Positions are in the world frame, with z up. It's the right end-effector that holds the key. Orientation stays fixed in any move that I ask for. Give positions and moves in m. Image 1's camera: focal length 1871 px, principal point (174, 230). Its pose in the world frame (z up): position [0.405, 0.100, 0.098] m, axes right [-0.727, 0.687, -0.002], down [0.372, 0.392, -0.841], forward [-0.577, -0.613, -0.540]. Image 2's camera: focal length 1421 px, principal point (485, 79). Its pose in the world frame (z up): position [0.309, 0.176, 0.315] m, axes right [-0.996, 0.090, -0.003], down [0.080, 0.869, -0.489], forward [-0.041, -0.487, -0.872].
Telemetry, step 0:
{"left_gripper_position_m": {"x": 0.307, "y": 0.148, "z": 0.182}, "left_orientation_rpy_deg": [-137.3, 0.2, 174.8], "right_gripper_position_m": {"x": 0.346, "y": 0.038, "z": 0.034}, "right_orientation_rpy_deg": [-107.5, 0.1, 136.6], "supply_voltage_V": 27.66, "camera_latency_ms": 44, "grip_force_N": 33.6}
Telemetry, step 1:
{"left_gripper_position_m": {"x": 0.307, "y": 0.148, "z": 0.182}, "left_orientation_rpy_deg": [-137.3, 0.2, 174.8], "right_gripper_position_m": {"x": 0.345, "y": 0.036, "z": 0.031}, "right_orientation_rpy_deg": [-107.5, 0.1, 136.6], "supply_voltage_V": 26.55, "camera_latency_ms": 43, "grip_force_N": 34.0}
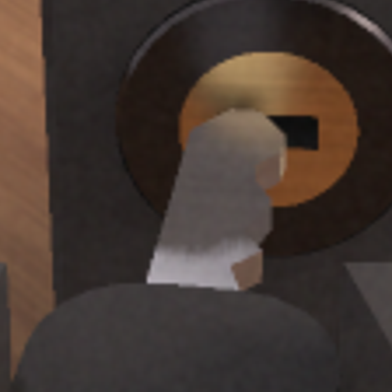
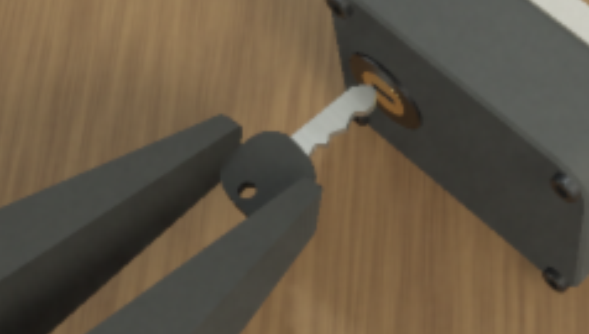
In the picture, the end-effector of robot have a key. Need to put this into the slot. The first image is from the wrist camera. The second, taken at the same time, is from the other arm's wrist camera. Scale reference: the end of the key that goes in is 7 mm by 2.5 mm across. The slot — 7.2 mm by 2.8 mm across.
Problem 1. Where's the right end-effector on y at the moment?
0.036

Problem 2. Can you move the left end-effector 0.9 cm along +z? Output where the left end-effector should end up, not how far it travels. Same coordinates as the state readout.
{"x": 0.307, "y": 0.148, "z": 0.191}

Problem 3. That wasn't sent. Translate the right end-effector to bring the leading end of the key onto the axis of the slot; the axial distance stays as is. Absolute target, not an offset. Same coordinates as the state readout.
{"x": 0.344, "y": 0.037, "z": 0.030}
